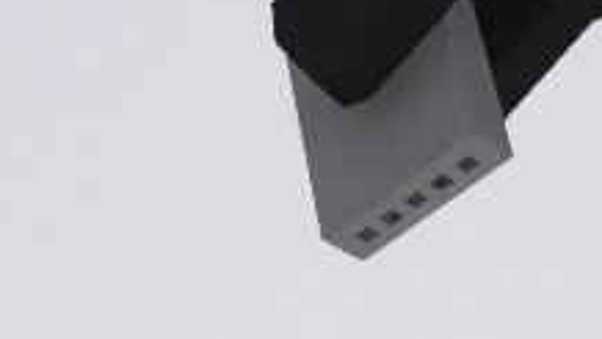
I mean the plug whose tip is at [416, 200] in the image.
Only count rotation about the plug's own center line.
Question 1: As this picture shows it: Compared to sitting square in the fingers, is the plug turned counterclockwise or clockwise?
Counterclockwise
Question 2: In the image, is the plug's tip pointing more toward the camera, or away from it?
Toward
